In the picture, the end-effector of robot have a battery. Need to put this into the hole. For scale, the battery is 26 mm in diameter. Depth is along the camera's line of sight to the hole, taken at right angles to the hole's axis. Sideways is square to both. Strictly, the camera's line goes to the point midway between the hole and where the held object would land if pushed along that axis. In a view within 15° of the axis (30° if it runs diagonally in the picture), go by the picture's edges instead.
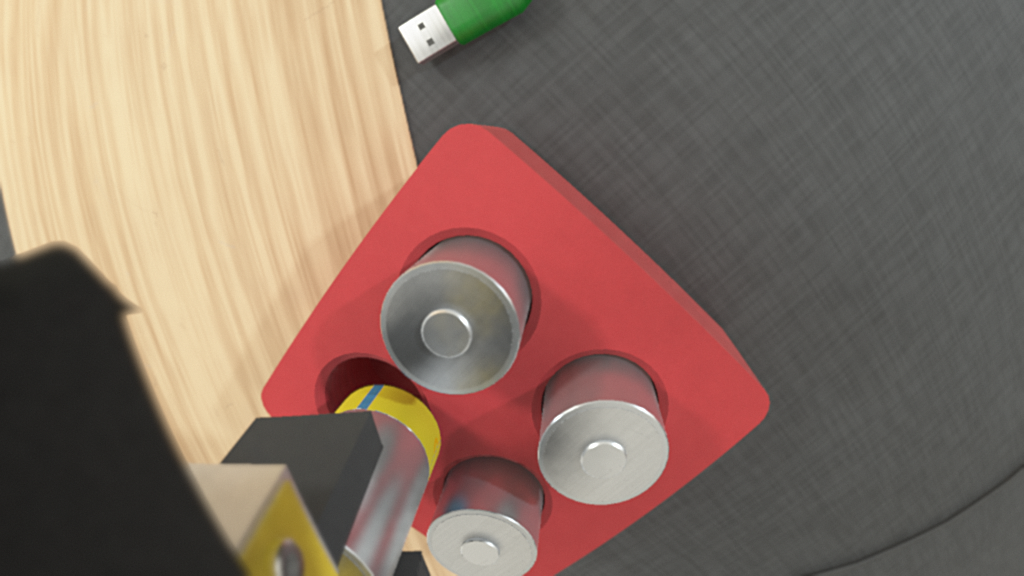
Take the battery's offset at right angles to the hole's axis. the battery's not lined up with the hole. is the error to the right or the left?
to the right
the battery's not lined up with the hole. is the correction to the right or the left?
to the left
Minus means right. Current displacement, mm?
-7 mm
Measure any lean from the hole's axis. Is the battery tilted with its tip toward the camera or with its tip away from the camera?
It's tilted 4.9° with its tip away from the camera.
